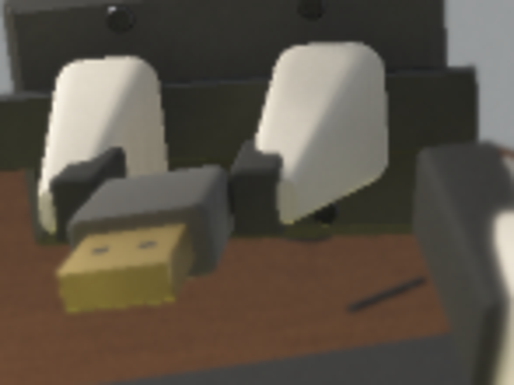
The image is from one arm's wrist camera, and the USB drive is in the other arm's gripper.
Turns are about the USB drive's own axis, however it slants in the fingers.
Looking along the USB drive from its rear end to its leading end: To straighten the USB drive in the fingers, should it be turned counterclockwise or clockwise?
Counterclockwise
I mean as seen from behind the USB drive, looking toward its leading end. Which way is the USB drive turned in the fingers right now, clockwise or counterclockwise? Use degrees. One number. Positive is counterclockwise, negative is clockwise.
-5
